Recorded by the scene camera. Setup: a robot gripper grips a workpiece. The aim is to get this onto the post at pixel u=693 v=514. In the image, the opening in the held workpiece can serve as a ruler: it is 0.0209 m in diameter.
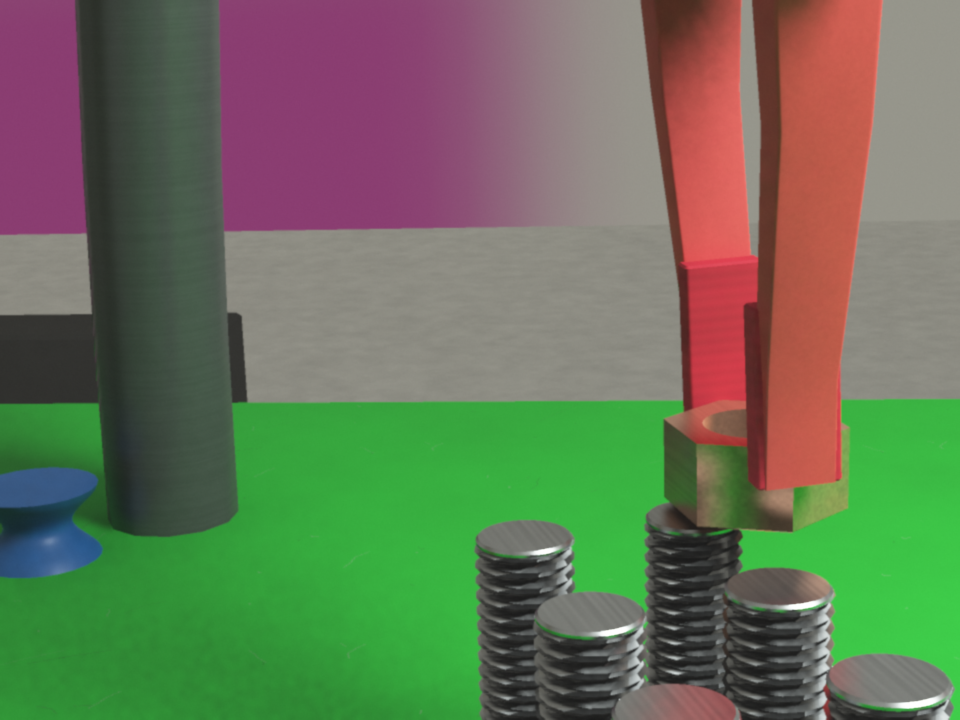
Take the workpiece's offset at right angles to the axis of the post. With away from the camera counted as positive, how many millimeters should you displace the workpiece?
-4.3 mm

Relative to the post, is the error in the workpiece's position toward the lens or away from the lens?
Away from the lens

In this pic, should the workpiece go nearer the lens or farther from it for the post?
Nearer

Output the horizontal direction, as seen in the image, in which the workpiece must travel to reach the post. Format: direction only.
left

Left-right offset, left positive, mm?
-12.2 mm
